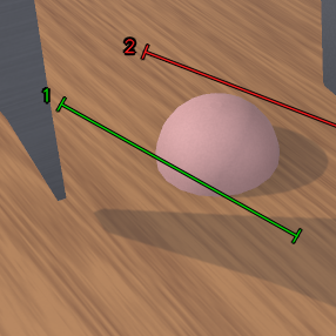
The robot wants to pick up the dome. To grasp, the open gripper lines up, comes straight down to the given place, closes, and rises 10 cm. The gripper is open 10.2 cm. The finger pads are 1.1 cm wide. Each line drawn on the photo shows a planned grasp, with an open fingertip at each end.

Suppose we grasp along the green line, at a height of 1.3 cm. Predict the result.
The fingers miss it, and close on air.
